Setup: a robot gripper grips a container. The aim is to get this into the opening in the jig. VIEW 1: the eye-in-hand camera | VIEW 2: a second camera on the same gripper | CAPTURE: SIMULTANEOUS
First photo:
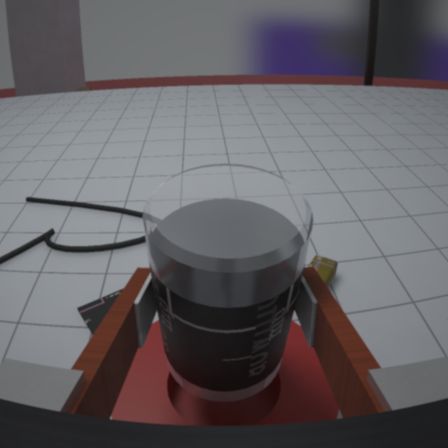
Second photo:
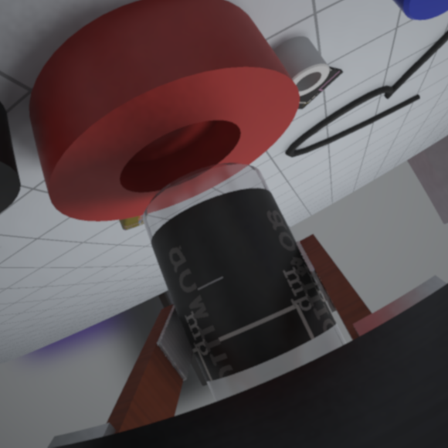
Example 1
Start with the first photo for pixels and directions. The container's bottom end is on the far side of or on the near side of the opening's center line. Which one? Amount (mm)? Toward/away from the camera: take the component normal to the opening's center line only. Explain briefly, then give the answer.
The first photo: leading end at (223, 353), opening at (223, 382)
The second photo: leading end at (201, 195), opening at (181, 159)
Let g be the gap along the axis, d the offset away from the first photo's camera, and s the offset to the right in the first photo
s ≈ 0.1 mm
In the first photo it looks 10.9 mm out along the axis: 0.54 g + 0.84 d = 10.9
In the second photo it looks 13.0 mm out along the axis: 0.92 g + 0.38 d + 0.07 s = 13.0
Solving: g = 11.9 mm, d = 5.3 mm
So: Far side, 5.3 mm

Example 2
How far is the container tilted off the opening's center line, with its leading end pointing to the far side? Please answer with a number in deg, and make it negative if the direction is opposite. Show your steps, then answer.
Leading end at (223, 353)
50 mm back along its center line: (226, 255)
If it were straight, that would be at (222, 242)
The difference has a component of 12.1 px to the near side
At about 2.24 px/mm, that's 12.1 / 2.24 = 5.4 mm
Its back end leans asin(5.4 / 50) = 6° that way, so its leading end points to the far side
So: 6

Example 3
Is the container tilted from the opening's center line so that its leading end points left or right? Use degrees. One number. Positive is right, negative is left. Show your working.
Leading end at (223, 353)
50 mm back along its center line: (226, 255)
If it were straight, that would be at (222, 242)
The difference has a component of 4.0 px right
At about 3.72 px/mm, that's 4.0 / 3.72 = 1.1 mm
Its back end leans asin(1.1 / 50) = 1° that way, so its leading end points left
So: -1

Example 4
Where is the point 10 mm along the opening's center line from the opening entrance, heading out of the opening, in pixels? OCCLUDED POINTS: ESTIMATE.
(223, 367)

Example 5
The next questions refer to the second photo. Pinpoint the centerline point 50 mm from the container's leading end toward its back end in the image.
(266, 341)

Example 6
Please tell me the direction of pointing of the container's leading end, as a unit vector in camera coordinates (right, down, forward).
[-0.41, -0.83, 0.39]

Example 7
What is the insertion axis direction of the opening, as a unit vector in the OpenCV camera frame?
[-0.44, -0.85, 0.29]

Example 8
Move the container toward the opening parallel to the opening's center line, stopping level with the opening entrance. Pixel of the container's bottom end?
(186, 164)

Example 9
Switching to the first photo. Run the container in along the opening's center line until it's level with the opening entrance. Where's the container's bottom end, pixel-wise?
(223, 371)
